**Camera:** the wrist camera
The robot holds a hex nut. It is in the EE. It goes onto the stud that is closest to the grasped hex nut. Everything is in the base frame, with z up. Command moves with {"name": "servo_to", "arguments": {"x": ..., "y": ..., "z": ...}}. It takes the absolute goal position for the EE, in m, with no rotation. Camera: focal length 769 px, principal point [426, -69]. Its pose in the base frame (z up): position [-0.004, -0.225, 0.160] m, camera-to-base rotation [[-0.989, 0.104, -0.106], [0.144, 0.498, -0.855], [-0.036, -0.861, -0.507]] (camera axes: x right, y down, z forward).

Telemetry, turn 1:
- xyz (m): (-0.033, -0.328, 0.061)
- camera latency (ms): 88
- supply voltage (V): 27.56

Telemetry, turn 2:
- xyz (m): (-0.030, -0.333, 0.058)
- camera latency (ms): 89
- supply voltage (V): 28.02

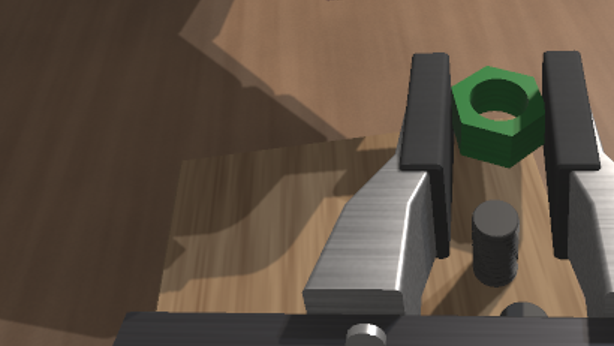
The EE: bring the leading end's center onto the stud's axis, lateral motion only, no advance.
{"name": "servo_to", "arguments": {"x": -0.030, "y": -0.333, "z": 0.058}}
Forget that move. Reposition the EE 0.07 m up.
{"name": "servo_to", "arguments": {"x": -0.030, "y": -0.333, "z": 0.128}}
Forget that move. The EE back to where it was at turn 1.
{"name": "servo_to", "arguments": {"x": -0.033, "y": -0.328, "z": 0.061}}
